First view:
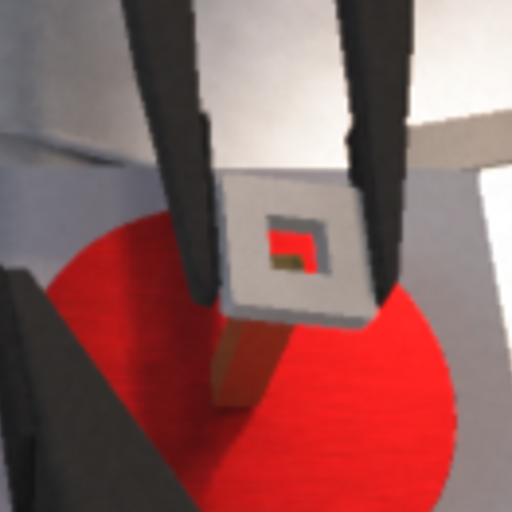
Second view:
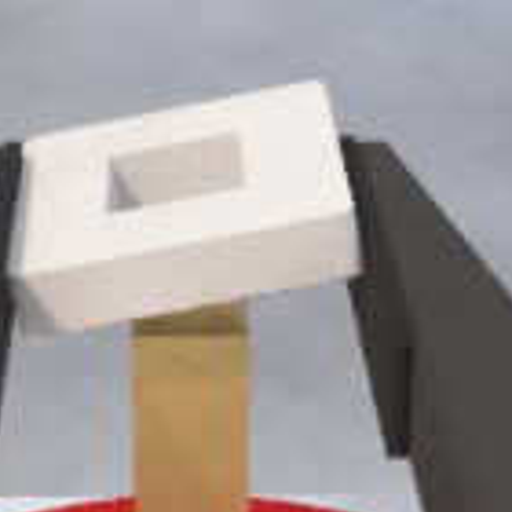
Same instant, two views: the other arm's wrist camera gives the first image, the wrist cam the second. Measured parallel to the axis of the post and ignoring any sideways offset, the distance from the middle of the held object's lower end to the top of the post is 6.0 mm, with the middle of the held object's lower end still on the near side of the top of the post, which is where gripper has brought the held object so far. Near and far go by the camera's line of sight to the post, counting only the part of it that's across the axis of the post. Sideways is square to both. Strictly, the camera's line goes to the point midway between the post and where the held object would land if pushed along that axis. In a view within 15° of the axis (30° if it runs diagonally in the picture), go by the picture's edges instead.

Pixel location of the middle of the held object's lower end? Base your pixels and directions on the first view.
[286, 259]
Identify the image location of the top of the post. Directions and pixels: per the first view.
[280, 272]
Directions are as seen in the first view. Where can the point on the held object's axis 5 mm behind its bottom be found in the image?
[296, 247]
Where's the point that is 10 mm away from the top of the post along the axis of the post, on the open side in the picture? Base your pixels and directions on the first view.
[290, 248]
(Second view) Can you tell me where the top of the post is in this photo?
[189, 292]
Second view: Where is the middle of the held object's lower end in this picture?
[189, 232]
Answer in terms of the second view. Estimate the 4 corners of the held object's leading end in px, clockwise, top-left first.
[40, 195], [333, 136], [367, 276], [21, 343]
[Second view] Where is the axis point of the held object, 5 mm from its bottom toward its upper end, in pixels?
[177, 183]
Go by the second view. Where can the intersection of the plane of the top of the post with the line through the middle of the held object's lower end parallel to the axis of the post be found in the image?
[189, 291]
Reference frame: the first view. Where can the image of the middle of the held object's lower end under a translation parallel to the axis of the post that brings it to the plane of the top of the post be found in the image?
[280, 273]
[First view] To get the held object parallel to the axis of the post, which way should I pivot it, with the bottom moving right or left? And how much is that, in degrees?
11° right
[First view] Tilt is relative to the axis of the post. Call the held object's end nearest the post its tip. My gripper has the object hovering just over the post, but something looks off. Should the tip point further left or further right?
Further right.
